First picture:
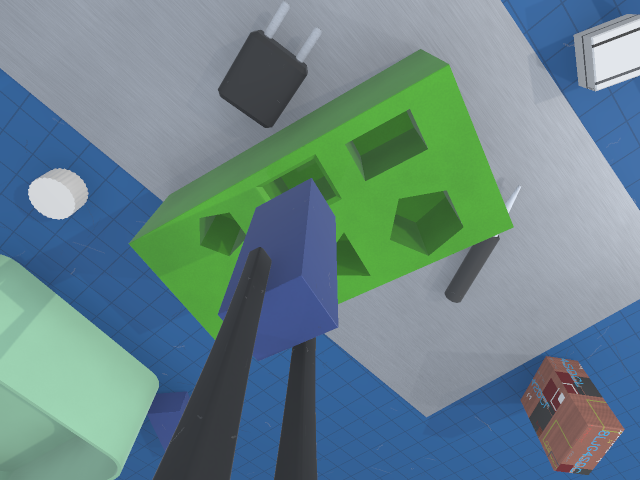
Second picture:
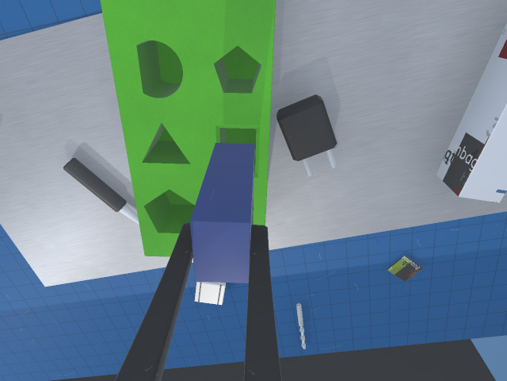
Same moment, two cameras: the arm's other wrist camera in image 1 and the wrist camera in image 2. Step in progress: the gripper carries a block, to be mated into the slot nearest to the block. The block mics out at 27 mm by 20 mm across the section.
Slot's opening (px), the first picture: (299, 192)
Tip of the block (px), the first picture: (295, 212)
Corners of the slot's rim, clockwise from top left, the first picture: (261, 188), (313, 159), (336, 197), (285, 223)
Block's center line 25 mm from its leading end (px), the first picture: (291, 241)
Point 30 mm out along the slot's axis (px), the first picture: (294, 222)
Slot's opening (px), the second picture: (237, 152)
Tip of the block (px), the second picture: (235, 167)
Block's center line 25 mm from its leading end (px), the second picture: (231, 190)
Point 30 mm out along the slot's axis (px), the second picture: (234, 175)
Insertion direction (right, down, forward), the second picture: [0.02, -0.49, 0.87]
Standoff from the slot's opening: 20.3 mm
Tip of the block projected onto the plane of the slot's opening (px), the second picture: (237, 152)
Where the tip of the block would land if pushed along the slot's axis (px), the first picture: (299, 193)
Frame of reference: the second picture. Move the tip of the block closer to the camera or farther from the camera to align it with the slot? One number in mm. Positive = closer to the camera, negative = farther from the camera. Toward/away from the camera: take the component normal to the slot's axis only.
0.0
